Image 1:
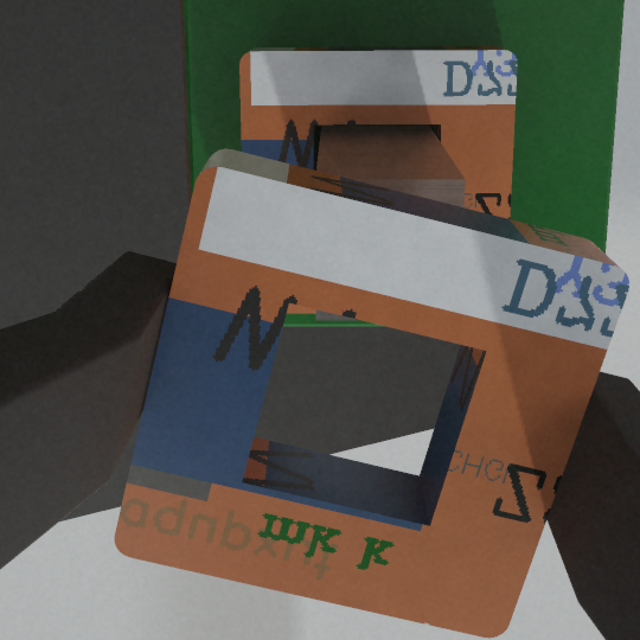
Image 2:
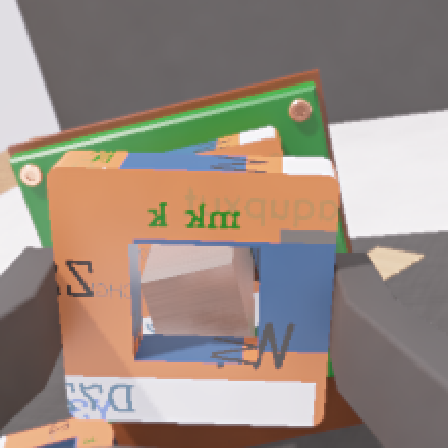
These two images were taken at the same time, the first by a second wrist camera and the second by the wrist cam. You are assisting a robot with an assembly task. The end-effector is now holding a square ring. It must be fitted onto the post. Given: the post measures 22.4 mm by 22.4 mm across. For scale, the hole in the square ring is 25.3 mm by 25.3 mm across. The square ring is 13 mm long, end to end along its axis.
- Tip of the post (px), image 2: [198, 316]
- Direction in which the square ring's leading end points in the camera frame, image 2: [0.01, -0.47, 0.88]
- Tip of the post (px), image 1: [388, 251]
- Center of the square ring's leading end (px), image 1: [357, 376]
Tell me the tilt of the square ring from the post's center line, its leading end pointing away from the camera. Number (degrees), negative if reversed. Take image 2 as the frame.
0
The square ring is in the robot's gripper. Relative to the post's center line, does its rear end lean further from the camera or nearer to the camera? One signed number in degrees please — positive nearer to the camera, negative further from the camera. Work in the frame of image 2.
0
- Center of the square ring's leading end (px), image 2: [199, 282]
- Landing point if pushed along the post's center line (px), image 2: [203, 257]
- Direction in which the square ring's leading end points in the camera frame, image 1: [0.01, -0.25, 0.97]
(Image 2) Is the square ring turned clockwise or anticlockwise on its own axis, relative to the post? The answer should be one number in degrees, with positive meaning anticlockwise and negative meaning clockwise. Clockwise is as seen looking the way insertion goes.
-15
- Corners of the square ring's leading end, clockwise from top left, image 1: [211, 143], [603, 242], [486, 582], [129, 500]
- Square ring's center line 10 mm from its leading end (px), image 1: [360, 407]
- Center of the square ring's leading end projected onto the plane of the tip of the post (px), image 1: [355, 337]
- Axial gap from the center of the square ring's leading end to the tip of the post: 15.1 mm
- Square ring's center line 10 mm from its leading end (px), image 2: [196, 300]
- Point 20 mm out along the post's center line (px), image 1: [397, 292]
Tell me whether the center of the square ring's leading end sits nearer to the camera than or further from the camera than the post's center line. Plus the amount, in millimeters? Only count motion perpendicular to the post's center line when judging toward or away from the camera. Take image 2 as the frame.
Nearer, 14.9 mm
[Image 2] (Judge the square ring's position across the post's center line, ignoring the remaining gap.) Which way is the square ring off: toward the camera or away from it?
Toward the camera, 14.9 mm.
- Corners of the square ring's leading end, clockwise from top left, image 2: [61, 149], [335, 158], [319, 395], [82, 389]
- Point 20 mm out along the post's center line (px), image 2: [193, 354]
